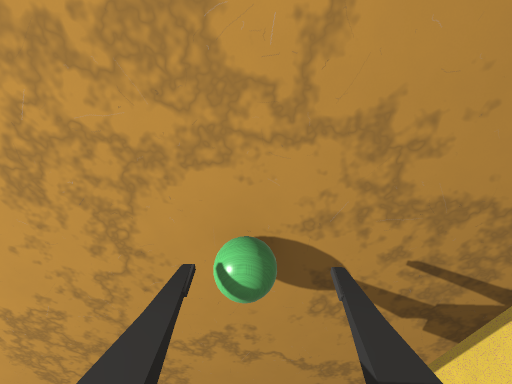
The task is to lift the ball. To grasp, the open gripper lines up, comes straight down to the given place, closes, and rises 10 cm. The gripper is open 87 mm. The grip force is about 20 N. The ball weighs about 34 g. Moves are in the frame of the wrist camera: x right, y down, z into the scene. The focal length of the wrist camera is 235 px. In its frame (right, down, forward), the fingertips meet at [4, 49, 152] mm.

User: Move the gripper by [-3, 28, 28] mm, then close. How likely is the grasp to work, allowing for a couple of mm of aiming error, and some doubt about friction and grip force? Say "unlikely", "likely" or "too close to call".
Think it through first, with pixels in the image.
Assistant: Open fingertips: [201, 291] and [315, 293]
Their height above the table: 31 mm
Way in: clear.
The fingers overlap it by 11 mm from their tips.
They only catch its edge, so the first finger pushes it aside.
Answer: unlikely
